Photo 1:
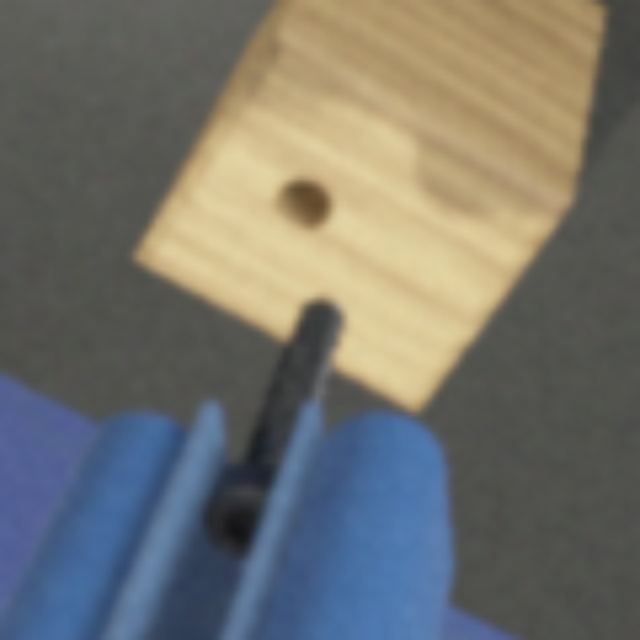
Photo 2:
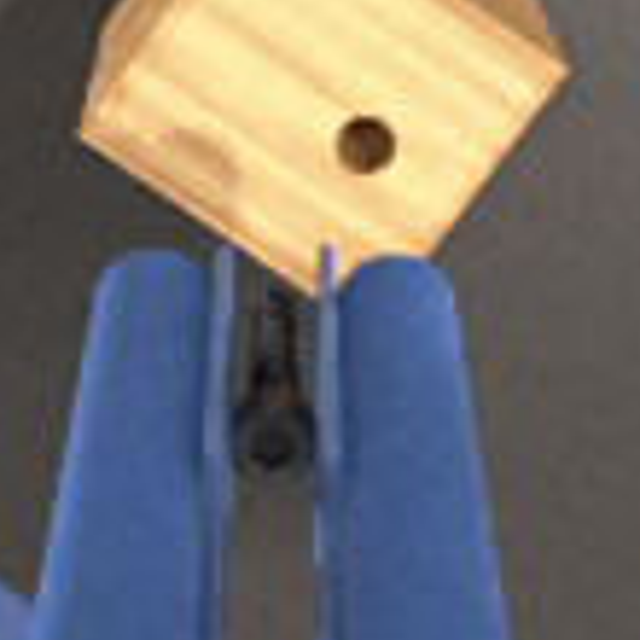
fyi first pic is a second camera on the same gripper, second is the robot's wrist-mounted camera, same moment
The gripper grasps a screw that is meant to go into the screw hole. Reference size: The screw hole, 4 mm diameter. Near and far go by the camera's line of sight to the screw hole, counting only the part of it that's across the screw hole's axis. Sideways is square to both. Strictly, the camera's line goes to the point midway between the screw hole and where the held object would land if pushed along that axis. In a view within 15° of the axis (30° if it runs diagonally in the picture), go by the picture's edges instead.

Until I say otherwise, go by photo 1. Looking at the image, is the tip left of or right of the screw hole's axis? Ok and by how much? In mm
3.7 mm right
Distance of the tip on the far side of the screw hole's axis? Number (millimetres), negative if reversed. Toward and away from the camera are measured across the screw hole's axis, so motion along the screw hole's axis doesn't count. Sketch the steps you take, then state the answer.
Photo 1: tip at (323, 316), screw hole at (303, 205)
Photo 2: tip at (274, 311), screw hole at (366, 145)
Let g be the gap along the axis, d the offset away from photo 1's camera, and s the offset to the right in photo 1
s ≈ 3.7 mm
In photo 1 it looks 5.7 mm out along the axis: 0.52 g + 0.85 d - 0.02 s = 5.7
In photo 2 it looks 8.9 mm out along the axis: 0.25 g - 0.82 d - 0.52 s = 8.9
Solving: g = 21.8 mm, d = -6.6 mm
Answer: -6.6
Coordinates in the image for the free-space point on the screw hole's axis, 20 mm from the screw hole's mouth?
(239, 360)
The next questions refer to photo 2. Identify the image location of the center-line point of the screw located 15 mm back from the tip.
(273, 403)
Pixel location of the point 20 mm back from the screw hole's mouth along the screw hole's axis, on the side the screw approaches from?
(377, 231)
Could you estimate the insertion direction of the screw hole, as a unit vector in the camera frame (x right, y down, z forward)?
[0.03, -0.22, 0.97]
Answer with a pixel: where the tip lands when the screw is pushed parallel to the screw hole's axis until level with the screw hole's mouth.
(273, 209)
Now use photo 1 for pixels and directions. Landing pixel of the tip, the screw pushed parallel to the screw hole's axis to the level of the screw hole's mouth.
(382, 149)
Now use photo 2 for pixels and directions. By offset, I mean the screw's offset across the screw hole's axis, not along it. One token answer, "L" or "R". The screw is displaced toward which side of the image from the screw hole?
L
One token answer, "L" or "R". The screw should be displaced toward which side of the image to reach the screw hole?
R
